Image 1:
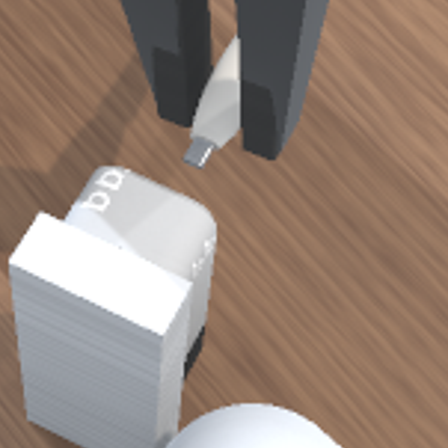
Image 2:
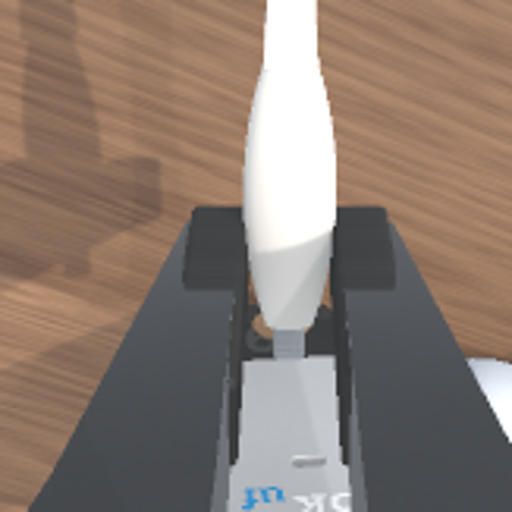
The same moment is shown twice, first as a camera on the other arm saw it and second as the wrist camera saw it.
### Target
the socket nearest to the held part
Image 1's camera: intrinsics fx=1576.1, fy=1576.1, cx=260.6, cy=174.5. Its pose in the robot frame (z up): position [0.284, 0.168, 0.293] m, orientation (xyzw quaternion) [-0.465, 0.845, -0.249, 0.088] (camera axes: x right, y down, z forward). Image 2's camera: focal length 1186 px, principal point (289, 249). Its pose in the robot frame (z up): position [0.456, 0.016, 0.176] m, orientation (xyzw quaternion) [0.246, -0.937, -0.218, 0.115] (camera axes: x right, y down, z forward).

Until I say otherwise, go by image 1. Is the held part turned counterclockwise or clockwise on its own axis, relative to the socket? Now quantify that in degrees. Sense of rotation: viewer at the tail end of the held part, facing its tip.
Can't tell exactly from this view: somewhere between 22° clockwise and 14° counterclockwise. A closer look or another angle would help.
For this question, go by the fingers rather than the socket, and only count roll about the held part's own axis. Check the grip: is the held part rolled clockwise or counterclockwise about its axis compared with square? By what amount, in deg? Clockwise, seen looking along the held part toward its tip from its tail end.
Can't tell exactly from this view: somewhere between 27° clockwise and 9° counterclockwise. A closer look or another angle would help.
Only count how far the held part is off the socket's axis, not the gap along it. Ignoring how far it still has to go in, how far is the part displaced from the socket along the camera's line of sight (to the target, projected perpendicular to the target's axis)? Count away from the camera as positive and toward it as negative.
+3 mm
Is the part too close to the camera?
No.
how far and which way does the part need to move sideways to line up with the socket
2 mm right
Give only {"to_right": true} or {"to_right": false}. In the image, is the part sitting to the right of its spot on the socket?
{"to_right": false}
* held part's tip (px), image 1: (192, 164)
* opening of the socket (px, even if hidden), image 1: (165, 229)
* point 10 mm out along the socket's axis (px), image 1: (191, 185)
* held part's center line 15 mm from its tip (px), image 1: (228, 101)
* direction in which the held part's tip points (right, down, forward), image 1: [-0.43, 0.78, -0.46]
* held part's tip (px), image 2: (289, 355)
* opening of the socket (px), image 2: (308, 460)
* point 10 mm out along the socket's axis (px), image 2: (309, 399)
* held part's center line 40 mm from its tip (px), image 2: (290, 65)
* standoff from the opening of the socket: 0.015 m
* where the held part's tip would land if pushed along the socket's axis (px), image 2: (288, 450)
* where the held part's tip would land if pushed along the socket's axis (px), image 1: (153, 230)
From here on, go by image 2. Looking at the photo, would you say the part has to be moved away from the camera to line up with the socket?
No
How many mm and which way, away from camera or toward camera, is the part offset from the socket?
2 mm away from the camera.
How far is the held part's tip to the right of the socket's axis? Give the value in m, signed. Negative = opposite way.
-0.003
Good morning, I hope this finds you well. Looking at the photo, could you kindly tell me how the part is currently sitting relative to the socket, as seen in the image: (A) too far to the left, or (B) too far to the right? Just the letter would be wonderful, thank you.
A
